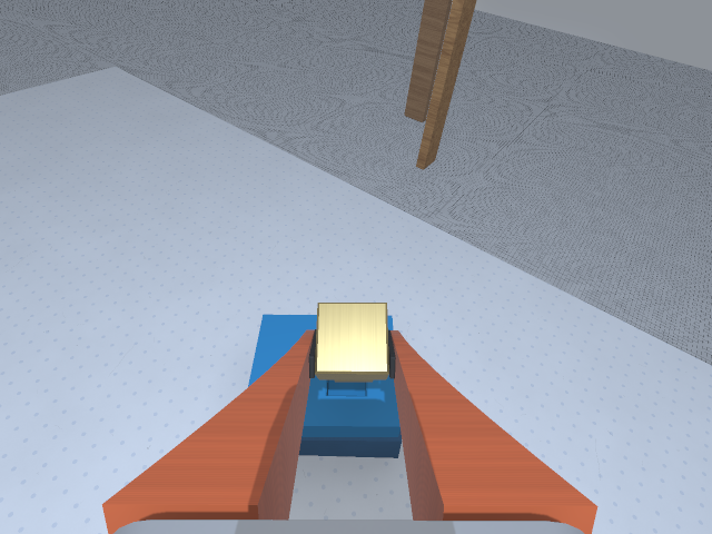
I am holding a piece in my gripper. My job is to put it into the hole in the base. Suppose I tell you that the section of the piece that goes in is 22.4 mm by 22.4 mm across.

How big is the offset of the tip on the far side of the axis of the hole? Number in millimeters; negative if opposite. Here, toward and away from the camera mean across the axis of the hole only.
0.2
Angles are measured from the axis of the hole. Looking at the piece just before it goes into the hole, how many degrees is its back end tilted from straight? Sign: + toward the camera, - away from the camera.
+21°
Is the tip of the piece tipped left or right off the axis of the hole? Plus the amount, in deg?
Right, 1°
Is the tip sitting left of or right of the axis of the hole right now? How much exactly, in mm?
Right, 4.4 mm
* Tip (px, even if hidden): (353, 363)
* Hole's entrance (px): (346, 376)
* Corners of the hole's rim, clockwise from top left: (328, 359), (365, 359), (366, 395), (326, 395)
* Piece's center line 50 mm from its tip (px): (352, 347)
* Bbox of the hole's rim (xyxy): [326, 359, 366, 395]
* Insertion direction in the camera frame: [-0.01, 0.69, 0.72]
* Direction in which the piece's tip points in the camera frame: [0.01, 0.38, 0.92]
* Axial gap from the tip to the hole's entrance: 16.5 mm
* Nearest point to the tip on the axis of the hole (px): (346, 363)
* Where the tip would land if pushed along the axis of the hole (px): (353, 376)
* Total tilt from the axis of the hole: 21°
